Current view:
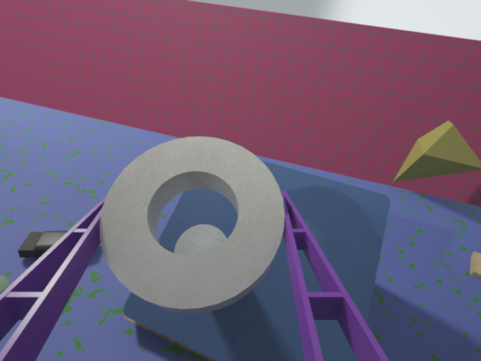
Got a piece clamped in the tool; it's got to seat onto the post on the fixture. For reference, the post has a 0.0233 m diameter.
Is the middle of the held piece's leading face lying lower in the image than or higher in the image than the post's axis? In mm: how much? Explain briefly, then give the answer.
Leading end at (198, 224), post at (201, 250)
Gap along the axis ≈ 13.3 mm
Pushed straight on, it lands at (205, 235)
Its miss has a component of 14.8 px up in the image
Scale that way ≈ 2.31 px/mm
Offset = 14.8 / 2.31 = 6.4 mm
Final answer: Higher, 6.4 mm
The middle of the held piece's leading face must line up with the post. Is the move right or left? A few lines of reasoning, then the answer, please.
Leading end at (198, 224), post at (201, 250)
Gap along the axis ≈ 13.3 mm
Pushed straight on, it lands at (205, 235)
Its miss has a component of 3.1 px right
Scale that way ≈ 2.32 px/mm
Offset = 3.1 / 2.32 = 1.3 mm
Final answer: Left
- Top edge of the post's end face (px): (202, 224)
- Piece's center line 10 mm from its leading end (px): (194, 214)
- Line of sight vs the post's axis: 21°
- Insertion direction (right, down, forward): [0.11, 0.48, 0.87]
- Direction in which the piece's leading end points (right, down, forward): [0.00, 0.48, 0.88]
